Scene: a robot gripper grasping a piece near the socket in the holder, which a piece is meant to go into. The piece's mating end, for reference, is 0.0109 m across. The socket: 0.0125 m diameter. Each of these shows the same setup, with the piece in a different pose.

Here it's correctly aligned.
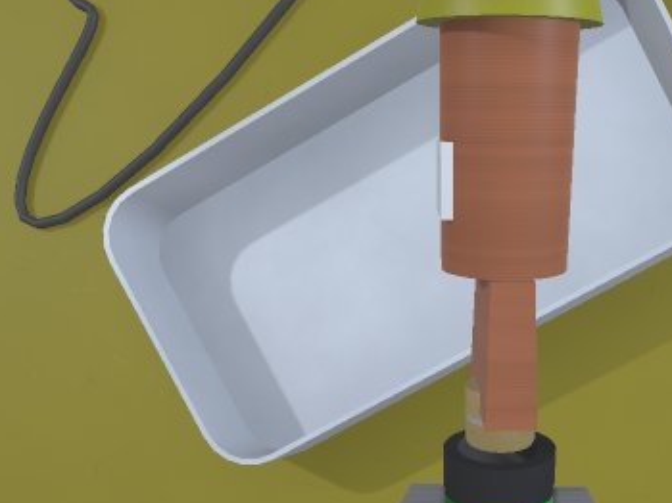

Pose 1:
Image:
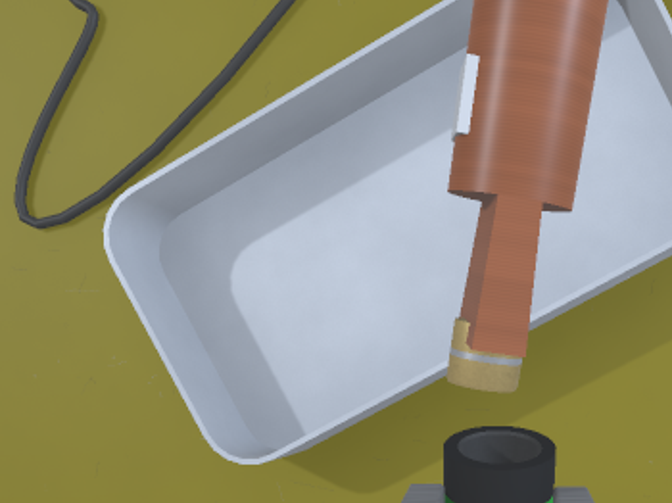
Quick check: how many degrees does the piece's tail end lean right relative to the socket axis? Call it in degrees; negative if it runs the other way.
8
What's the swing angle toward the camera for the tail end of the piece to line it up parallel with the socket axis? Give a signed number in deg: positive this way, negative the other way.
10
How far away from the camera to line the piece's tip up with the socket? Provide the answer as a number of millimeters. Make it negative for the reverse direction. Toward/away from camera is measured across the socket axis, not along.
1
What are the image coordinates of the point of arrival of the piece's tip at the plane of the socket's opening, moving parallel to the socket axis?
[480, 449]

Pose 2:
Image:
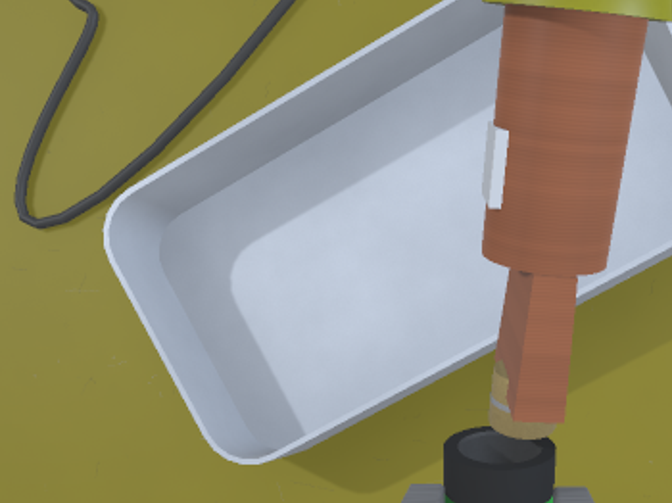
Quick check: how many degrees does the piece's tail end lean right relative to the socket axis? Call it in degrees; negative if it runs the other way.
5
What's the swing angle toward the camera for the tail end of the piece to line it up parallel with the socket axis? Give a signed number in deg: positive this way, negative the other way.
-4
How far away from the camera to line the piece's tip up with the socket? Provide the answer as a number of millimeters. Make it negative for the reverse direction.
-3
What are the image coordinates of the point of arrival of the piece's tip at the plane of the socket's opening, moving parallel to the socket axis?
[521, 440]
